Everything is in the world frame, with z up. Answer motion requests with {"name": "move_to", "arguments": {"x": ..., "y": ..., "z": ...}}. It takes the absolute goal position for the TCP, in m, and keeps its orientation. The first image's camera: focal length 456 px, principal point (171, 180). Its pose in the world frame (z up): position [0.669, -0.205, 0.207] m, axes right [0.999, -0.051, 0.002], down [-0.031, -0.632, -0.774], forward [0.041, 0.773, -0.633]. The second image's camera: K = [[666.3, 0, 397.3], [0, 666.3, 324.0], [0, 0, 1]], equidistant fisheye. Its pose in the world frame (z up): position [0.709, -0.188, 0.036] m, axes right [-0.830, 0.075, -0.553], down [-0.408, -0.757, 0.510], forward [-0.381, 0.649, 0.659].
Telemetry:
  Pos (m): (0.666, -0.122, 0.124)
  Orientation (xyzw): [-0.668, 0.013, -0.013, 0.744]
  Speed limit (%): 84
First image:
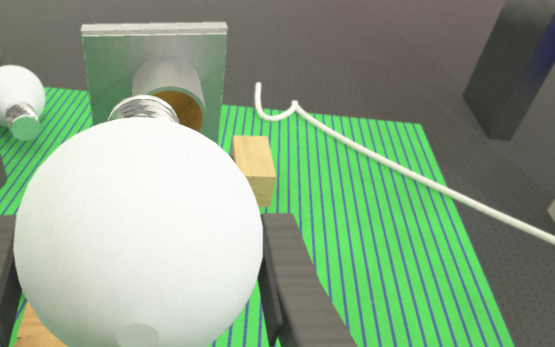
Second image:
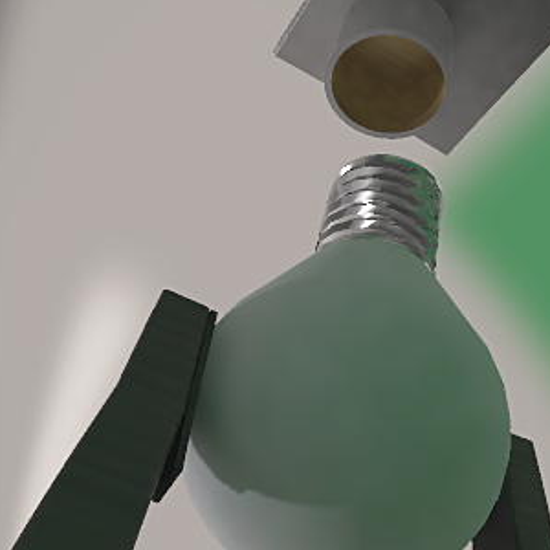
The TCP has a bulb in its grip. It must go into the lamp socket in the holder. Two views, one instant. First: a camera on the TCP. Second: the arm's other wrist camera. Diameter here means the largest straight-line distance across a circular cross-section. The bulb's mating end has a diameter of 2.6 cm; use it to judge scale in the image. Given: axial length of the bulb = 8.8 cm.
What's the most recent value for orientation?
[-0.668, 0.013, -0.013, 0.744]
